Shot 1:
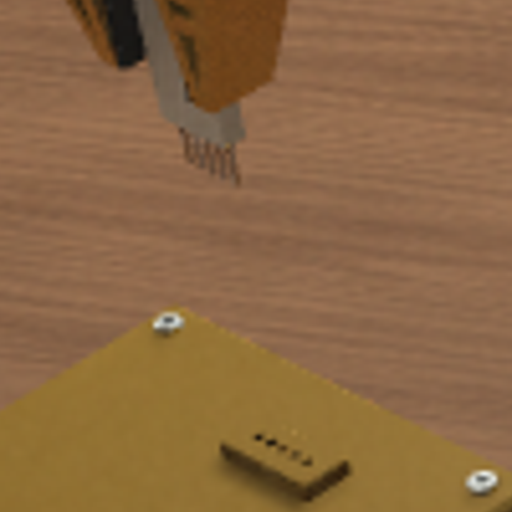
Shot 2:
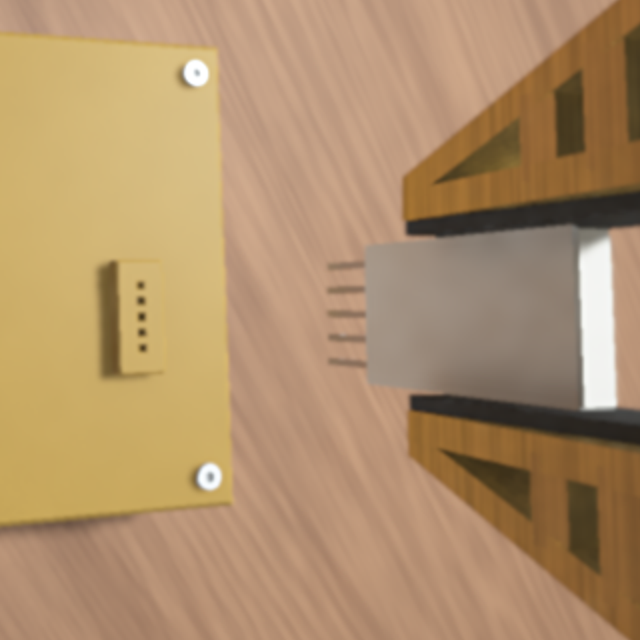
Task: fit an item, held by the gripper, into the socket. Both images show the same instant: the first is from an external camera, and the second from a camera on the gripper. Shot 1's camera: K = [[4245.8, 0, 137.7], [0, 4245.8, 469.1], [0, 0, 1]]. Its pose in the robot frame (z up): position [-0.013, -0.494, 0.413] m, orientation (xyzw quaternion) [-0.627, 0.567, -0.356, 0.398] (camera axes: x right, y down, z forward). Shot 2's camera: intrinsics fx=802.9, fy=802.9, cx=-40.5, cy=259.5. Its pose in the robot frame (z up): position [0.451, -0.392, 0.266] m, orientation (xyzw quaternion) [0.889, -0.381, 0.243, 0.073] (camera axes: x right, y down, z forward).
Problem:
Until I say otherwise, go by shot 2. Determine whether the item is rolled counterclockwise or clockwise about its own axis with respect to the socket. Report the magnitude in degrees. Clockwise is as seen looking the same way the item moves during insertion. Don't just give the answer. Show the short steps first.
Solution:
Across its leading end, its midline runs from (329, 263) to (331, 364)
Matched to the socket, that would run from (328, 263) to (332, 364)
So it's rolled about 2° clockwise
Answer: 2° clockwise
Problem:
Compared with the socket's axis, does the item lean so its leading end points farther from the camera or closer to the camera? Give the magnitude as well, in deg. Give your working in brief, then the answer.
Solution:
If it were straight, the item would be seen about 39° from end-on
It's seen about 39° from end-on
Its tail end leans 39 - 39 = 0°
Answer: 0°
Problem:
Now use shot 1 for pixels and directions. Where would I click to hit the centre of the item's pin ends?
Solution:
(214, 174)
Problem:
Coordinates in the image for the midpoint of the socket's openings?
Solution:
(282, 449)
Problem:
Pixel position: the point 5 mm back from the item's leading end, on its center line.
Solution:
(206, 141)
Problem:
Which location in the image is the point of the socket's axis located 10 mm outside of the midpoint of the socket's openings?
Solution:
(269, 389)
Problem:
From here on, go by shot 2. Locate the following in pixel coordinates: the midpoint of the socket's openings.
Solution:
(141, 316)
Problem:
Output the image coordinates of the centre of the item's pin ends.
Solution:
(330, 313)
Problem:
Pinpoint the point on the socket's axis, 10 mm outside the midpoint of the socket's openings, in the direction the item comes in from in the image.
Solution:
(173, 317)
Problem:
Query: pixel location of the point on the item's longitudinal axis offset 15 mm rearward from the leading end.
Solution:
(446, 315)
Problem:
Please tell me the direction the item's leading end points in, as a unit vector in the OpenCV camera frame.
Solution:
[-0.25, 0.06, 0.97]
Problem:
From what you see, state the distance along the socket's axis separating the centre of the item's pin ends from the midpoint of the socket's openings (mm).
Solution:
44.2
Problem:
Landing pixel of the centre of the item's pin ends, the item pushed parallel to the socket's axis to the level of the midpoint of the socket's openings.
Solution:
(139, 311)
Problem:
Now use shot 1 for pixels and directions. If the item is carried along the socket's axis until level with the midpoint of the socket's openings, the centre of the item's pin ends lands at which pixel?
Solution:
(276, 448)
